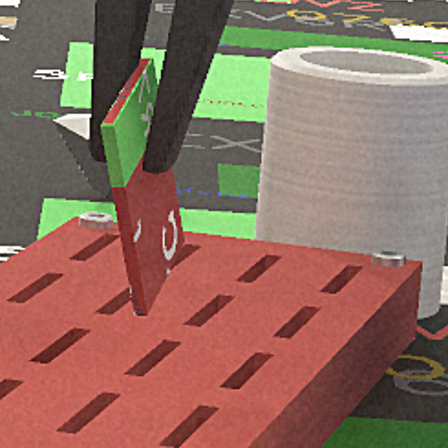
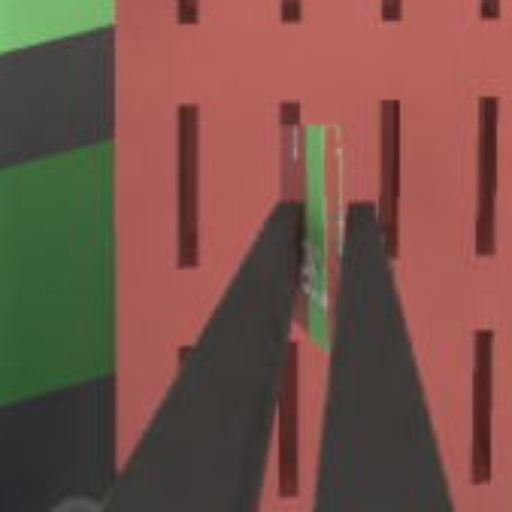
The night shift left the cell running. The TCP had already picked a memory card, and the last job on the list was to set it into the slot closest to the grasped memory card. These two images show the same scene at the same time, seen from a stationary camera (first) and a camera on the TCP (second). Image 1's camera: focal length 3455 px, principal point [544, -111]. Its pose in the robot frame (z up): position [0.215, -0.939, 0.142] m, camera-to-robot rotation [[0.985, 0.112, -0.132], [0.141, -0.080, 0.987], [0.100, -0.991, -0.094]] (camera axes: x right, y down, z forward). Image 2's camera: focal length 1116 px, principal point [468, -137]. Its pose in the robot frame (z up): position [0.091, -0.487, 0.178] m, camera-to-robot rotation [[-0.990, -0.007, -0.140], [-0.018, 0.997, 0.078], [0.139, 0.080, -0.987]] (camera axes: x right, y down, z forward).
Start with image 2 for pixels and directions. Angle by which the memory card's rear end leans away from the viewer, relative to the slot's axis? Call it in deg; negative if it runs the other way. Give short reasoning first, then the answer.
Leading end at [288, 214]
30 mm back along its center line: [329, 234]
If it were straight, that would be at [282, 319]
The difference has a component of 77.9 px toward the viewer
At about 8.63 px/mm, that's 77.9 / 8.63 = 9.0 mm
Its rear end leans asin(9.0 / 30) = 17° that way, so its leading end points away from the viewer
So: -17
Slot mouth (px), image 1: [153, 357]
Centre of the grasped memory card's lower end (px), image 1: [160, 278]
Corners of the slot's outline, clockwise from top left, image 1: [123, 374], [164, 339], [182, 342], [142, 376]
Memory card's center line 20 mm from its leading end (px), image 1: [139, 161]
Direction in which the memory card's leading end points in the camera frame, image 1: [0.12, 0.93, 0.36]
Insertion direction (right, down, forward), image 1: [-0.10, 0.99, 0.09]
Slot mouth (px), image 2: [289, 183]
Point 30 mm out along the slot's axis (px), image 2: [285, 272]
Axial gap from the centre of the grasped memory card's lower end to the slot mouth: 12.5 mm
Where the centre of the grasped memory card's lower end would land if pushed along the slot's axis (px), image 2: [289, 181]
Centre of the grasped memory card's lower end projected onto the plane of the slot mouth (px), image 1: [153, 358]
